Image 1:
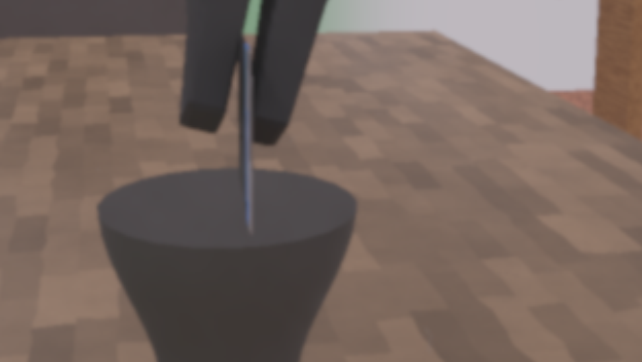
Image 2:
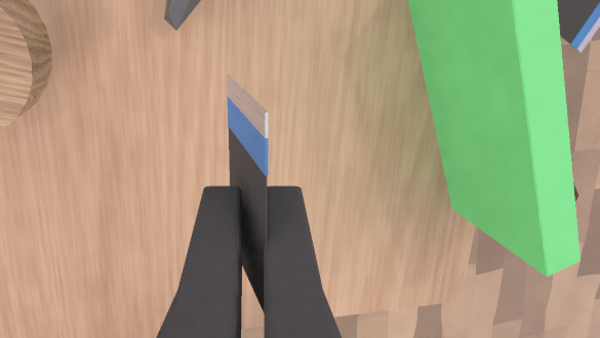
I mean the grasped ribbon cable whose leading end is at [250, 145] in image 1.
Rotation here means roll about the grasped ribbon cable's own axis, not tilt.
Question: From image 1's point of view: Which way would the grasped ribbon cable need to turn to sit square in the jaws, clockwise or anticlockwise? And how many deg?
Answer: 15 degrees clockwise
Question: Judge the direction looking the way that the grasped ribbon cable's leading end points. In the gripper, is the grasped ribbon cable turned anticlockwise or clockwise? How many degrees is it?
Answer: 15 degrees clockwise
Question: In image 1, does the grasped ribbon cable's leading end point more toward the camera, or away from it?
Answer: toward
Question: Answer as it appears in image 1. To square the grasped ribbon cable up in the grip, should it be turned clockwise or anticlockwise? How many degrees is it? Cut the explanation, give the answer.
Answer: 15 degrees clockwise
